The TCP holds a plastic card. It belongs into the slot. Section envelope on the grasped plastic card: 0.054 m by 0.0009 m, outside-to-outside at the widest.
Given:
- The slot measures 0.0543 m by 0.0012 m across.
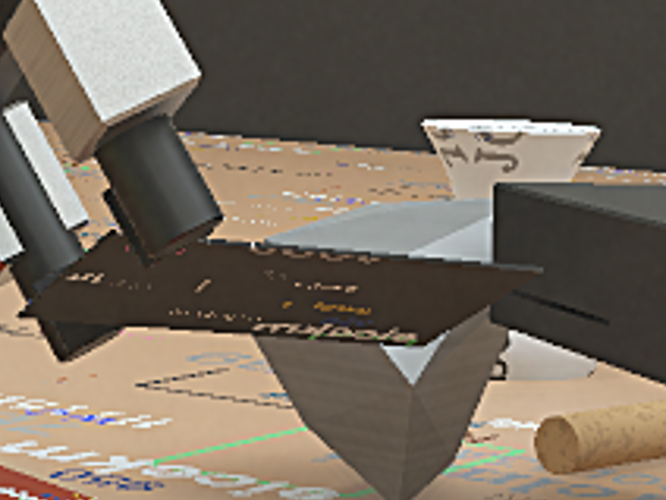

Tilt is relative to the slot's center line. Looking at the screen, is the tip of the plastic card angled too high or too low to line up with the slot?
Too low
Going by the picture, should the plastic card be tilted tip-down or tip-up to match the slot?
tip-up
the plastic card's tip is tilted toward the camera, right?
no
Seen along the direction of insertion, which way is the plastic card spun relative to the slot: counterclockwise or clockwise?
It's spun counterclockwise.
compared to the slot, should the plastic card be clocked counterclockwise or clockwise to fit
clockwise
